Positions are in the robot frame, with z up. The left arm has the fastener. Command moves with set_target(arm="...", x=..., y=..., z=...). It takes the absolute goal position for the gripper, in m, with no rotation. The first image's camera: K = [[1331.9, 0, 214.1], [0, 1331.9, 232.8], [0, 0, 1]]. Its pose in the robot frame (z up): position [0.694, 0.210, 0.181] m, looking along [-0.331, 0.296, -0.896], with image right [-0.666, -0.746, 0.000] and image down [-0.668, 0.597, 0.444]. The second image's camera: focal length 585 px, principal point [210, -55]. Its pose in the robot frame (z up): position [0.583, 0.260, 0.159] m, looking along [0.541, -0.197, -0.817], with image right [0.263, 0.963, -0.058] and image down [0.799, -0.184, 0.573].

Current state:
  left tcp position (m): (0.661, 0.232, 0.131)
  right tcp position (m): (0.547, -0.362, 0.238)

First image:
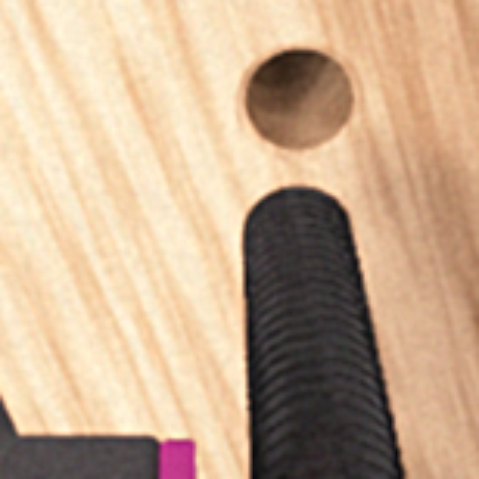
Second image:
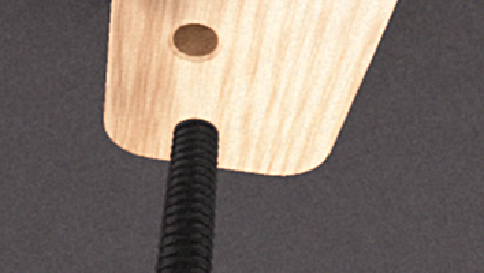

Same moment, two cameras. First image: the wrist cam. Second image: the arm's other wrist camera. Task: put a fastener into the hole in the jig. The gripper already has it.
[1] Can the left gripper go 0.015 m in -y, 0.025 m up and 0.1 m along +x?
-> set_target(arm="left", x=0.761, y=0.217, z=0.156)

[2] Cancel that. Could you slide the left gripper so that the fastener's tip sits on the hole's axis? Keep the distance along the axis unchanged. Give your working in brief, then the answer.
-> Now at (0.661, 0.232, 0.131)
Move by (0.000, -0.002, 0.000)
x: 0.661 + 0.000 = 0.661
y: 0.232 - 0.002 = 0.230
z: 0.131 + 0.000 = 0.131
Answer: set_target(arm="left", x=0.661, y=0.230, z=0.131)
